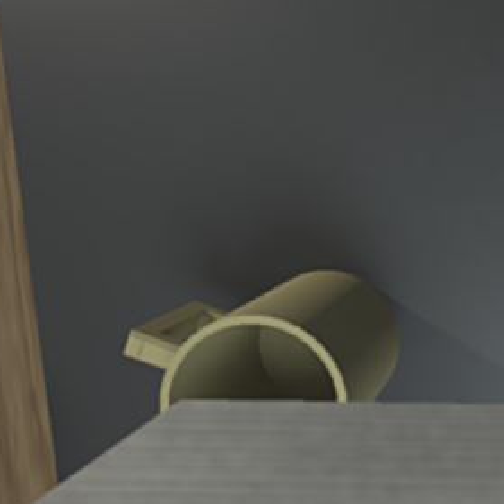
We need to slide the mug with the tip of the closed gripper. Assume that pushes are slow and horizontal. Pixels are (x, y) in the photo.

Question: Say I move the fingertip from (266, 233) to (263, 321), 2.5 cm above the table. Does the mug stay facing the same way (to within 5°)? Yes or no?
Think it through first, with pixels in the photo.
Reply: In the photo, it goes mostly down.
The center of mass is at (290, 360). Projected to the push's height, it's at (298, 354).
The push's line passes left of the center of mass.
Pushing down, left of the center of mass, turns it counterclockwise.
Answer: No
